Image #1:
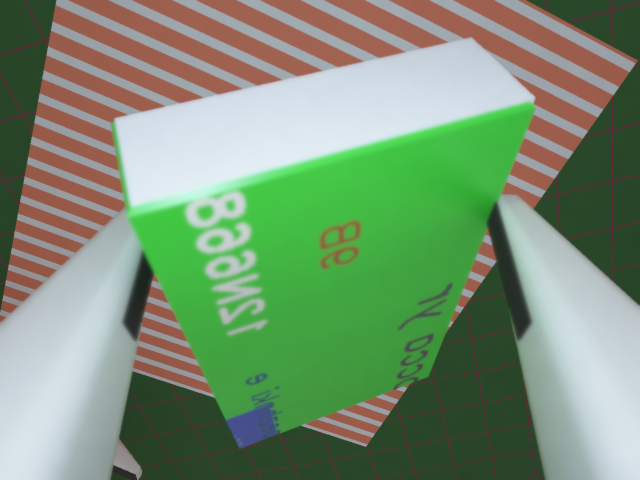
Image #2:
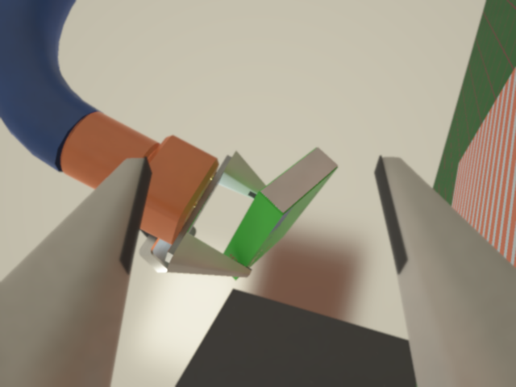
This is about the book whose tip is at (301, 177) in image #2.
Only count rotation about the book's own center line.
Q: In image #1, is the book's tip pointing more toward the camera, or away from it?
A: Away

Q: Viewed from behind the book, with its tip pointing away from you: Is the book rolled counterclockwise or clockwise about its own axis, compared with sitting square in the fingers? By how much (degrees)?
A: 21 degrees counterclockwise

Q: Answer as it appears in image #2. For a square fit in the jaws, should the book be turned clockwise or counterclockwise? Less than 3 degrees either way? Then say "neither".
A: Counterclockwise
